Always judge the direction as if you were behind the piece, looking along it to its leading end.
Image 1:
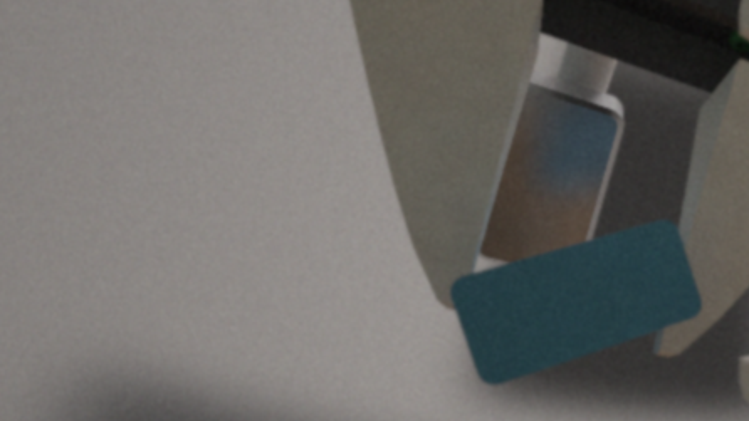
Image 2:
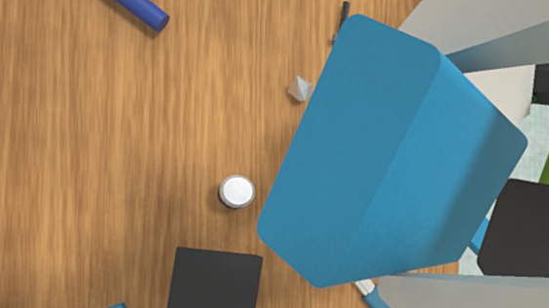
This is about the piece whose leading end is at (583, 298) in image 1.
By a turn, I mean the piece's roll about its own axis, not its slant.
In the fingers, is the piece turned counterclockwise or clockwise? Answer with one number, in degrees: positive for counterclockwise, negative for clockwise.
-32

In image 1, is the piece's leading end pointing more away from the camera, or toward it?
toward

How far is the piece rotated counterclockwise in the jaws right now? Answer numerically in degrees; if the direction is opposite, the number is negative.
-32
